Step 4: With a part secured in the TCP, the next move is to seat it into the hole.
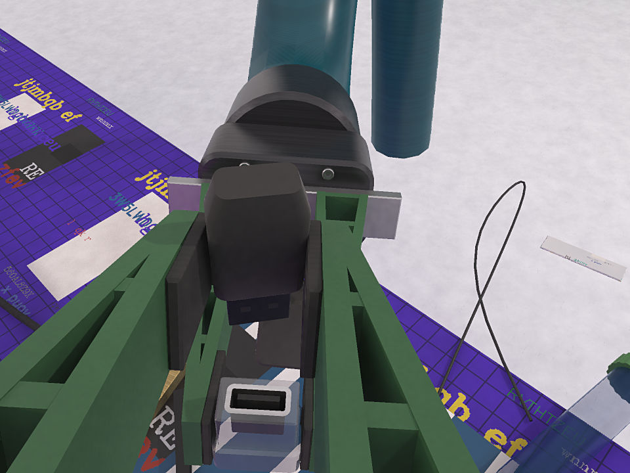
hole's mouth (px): (258, 399)
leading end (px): (258, 312)
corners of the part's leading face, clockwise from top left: (226, 306), (285, 299), (289, 318), (229, 326)
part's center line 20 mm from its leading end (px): (257, 253)
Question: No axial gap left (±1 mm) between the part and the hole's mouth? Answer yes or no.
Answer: no
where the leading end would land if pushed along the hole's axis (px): (258, 375)
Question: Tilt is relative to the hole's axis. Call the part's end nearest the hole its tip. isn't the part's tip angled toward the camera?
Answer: no
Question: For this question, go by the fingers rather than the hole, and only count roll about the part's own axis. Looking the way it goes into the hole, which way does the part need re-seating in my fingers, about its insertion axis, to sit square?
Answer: Clockwise
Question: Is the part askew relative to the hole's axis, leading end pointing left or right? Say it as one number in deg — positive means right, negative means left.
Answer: 0
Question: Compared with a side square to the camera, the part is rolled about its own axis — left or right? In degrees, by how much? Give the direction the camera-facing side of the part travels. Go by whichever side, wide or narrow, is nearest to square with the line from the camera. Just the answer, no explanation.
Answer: right, 8°
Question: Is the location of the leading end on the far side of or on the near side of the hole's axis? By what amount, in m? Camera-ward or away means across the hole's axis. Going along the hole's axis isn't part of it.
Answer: far side, 0.006 m
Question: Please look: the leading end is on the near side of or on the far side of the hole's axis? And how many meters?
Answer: far side, 0.006 m
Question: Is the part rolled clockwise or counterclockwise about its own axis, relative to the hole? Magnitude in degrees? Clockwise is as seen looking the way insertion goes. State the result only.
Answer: counterclockwise, 13°
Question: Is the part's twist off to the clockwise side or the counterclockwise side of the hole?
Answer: counterclockwise
